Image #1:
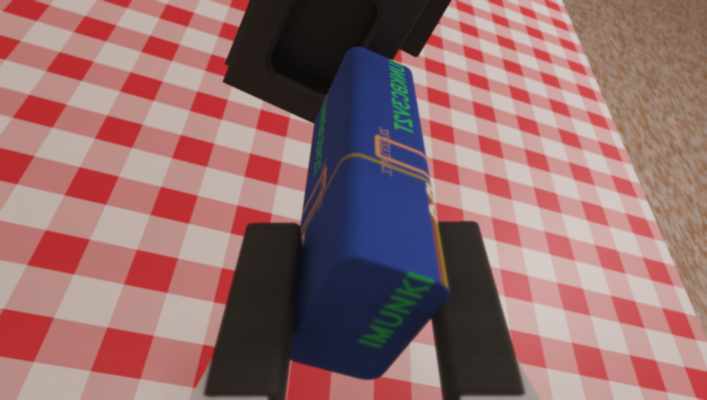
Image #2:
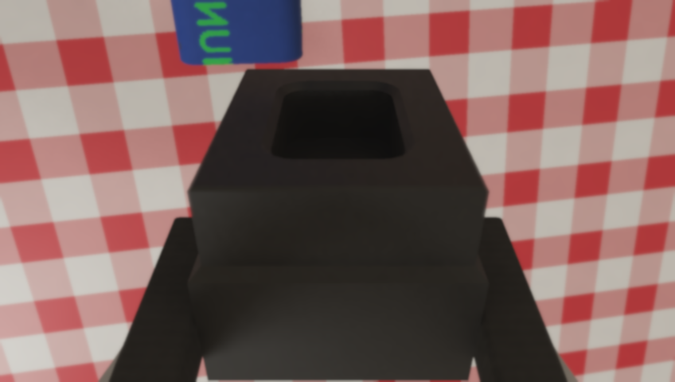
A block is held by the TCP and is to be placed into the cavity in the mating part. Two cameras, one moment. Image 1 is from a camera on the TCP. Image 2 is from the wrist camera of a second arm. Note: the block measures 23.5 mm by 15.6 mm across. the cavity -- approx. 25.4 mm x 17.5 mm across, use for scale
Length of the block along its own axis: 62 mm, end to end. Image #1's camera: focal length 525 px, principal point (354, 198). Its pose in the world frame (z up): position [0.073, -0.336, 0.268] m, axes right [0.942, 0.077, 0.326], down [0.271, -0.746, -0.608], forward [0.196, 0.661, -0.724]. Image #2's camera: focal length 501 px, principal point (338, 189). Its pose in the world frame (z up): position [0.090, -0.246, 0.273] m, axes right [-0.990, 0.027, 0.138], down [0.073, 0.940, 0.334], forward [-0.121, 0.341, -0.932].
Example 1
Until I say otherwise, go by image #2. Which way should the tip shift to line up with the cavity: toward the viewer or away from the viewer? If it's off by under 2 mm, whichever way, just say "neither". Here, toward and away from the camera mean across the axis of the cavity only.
toward
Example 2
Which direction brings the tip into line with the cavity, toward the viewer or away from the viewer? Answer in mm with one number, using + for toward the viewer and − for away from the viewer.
6.6
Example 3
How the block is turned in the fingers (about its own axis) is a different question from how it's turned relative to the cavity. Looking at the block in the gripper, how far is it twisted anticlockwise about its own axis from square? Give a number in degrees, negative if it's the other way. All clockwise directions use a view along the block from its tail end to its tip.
-25
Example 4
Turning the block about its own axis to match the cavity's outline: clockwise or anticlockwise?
clockwise
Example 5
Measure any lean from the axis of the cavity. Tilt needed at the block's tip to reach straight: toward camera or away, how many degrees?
Away, 2°
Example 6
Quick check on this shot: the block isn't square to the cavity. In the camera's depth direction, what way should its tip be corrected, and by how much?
Away from the camera, 2°
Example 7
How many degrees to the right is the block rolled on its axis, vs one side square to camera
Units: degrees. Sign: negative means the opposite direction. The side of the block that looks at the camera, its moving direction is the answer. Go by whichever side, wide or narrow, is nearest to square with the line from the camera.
-6
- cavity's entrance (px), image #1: (322, 39)
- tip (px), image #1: (361, 101)
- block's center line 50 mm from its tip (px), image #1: (361, 263)
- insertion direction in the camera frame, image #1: [0.01, -0.60, 0.80]
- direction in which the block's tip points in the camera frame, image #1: [0.01, -0.63, 0.78]
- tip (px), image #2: (248, 41)
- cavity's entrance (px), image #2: (338, 113)
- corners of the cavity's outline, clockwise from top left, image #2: (285, 83), (391, 83), (409, 154), (266, 154)
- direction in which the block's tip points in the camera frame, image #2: [0.01, 0.87, 0.50]
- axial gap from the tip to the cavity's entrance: 8.8 mm
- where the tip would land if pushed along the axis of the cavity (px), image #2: (253, 99)
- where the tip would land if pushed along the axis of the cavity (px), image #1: (361, 84)
